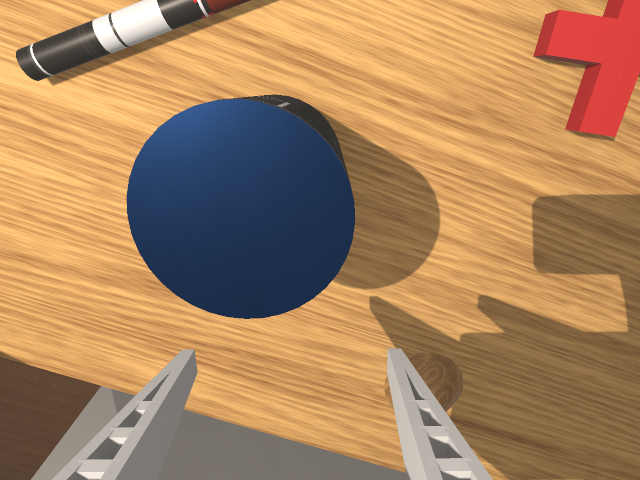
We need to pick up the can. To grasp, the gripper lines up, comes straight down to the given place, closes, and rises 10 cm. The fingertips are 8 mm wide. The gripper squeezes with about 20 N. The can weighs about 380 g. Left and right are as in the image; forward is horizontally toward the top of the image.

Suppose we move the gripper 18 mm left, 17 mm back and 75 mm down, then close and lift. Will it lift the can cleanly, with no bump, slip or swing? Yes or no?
No

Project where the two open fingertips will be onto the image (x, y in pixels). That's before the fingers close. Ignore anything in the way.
[208, 292] and [324, 291]

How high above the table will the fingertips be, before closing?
65 mm
